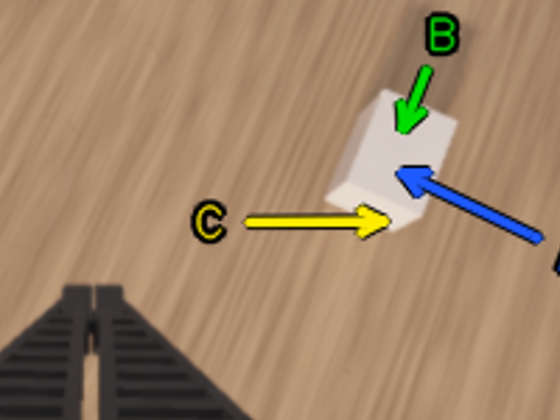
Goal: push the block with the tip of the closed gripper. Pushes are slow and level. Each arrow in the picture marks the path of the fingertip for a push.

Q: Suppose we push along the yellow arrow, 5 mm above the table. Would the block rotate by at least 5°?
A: Yes.
